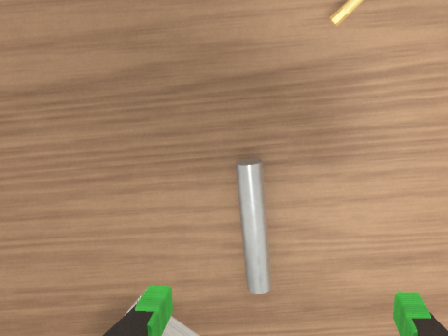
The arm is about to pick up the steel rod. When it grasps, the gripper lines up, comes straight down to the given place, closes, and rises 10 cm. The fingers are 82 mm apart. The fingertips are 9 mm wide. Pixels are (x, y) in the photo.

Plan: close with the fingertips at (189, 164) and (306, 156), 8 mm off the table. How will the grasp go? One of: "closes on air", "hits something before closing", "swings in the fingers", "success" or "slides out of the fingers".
success
